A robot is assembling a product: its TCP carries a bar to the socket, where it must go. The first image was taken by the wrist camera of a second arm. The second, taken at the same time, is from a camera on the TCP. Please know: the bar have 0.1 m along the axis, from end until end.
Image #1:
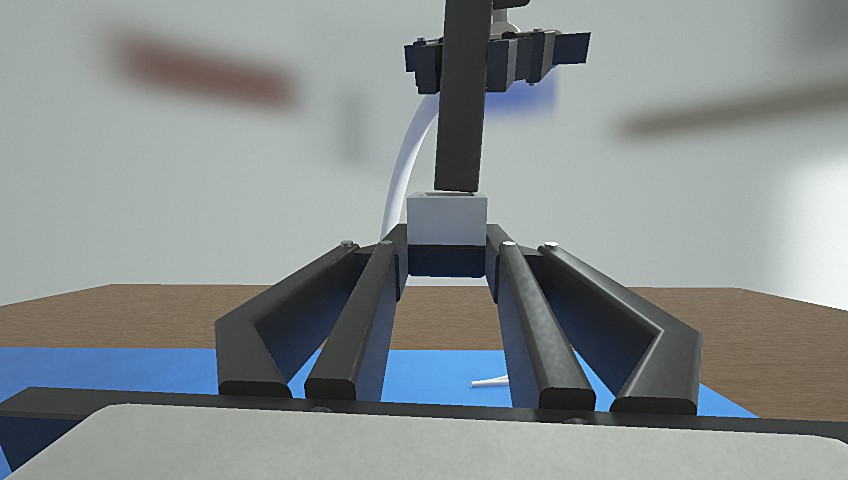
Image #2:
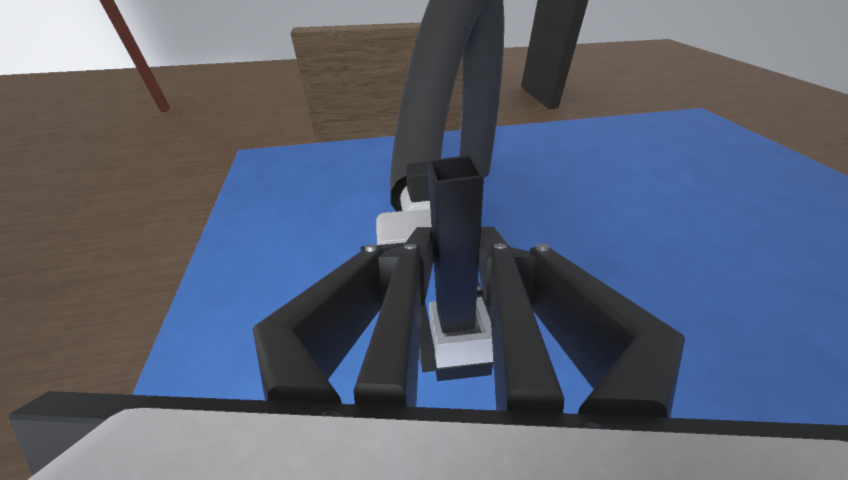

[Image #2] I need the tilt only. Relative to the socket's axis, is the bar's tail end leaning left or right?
left
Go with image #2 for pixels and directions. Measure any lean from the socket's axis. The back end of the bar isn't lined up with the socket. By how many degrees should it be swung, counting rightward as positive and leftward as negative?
+1.7°
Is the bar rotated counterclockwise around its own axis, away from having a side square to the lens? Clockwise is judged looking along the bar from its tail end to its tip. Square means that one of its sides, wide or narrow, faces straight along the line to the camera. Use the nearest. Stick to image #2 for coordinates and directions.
yes
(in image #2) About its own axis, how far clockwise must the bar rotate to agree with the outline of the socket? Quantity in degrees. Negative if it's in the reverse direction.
1.8
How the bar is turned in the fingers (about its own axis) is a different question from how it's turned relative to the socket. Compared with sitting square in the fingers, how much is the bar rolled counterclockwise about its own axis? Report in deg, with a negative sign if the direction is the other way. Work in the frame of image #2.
12.4
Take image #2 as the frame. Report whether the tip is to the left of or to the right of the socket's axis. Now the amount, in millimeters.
left, 4 mm
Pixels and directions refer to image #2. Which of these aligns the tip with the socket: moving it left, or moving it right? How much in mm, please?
right, 4 mm
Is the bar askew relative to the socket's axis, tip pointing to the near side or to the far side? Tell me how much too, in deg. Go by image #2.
far side, 6.4 degrees
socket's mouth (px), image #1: [447, 194]
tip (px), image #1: [455, 190]
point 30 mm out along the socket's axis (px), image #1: [448, 128]
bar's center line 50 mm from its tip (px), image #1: [462, 81]
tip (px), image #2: [455, 317]
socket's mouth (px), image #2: [461, 318]
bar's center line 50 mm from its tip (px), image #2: [454, 257]
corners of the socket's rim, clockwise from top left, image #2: [441, 308], [473, 305], [482, 330], [447, 334]
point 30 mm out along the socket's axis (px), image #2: [463, 281]
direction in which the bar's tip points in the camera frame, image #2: [0.07, 0.76, 0.64]
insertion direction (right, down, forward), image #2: [0.02, 0.83, 0.56]
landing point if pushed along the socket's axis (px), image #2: [455, 319]
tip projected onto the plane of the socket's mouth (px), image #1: [455, 194]
